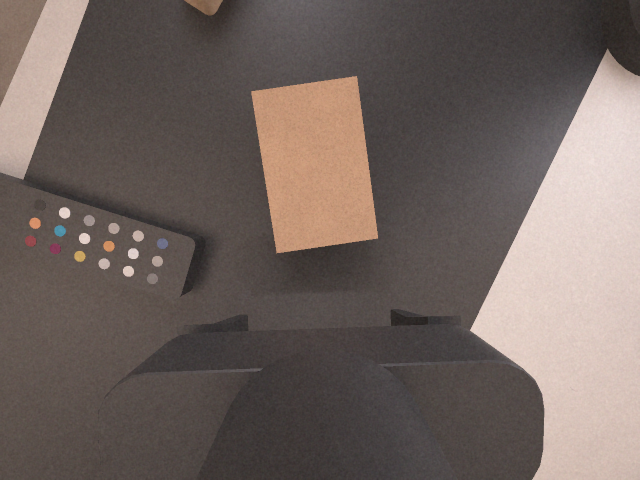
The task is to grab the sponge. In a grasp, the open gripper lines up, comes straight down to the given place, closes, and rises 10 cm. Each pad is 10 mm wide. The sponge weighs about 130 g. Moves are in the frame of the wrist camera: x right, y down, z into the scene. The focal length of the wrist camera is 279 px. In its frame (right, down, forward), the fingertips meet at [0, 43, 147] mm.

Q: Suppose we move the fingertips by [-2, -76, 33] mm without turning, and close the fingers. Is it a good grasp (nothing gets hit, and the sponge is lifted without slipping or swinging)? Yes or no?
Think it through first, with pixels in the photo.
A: Open fingertips: [257, 189] and [374, 185]
Their height above the table: 16 mm
Way in: clear.
The fingers overlap it by 11 mm from their tips.
Width at the pads: 64 mm
Once gripped, the pads press on it about 5° from head-on.
Weight: about 130 g
Center of mass: [316, 170], 12 mm horizontally from the middle of where it's gripped
The pads can hold that.
Answer: Yes

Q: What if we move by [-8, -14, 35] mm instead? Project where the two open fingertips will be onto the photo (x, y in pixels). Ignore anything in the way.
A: [249, 285] and [365, 281]

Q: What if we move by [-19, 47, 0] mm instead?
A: [212, 412] and [355, 406]

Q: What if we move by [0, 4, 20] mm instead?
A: [256, 320] and [382, 316]
